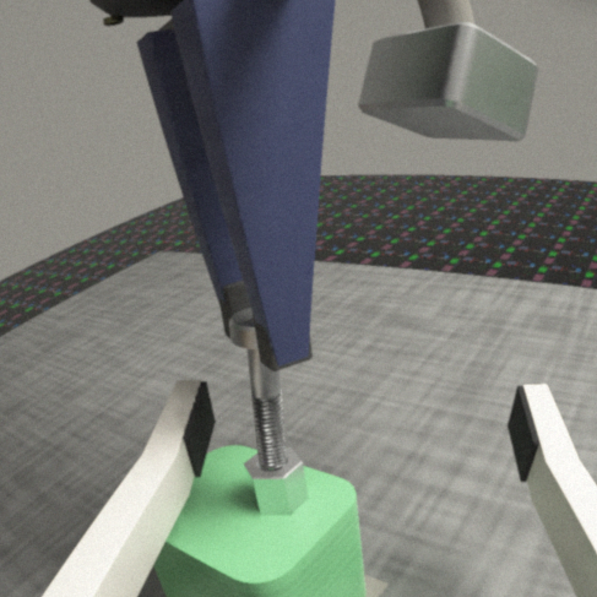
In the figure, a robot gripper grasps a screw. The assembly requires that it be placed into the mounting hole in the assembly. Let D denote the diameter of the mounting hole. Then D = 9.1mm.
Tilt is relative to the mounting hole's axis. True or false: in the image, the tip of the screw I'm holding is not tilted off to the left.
False
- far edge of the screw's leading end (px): (271, 453)
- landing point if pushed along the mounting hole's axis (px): (274, 472)
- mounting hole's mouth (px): (272, 462)
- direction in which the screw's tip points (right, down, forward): [0.01, 0.91, 0.41]

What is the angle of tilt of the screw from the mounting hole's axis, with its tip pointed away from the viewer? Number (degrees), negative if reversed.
1.7
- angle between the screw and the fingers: 4.3 degrees
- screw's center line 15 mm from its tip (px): (268, 414)
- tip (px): (272, 461)
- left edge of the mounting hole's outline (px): (256, 464)

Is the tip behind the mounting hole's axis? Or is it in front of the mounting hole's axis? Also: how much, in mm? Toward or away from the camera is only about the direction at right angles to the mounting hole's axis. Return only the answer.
in front, 5 mm

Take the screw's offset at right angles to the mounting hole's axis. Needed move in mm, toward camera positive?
-5 mm
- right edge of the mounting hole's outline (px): (287, 459)
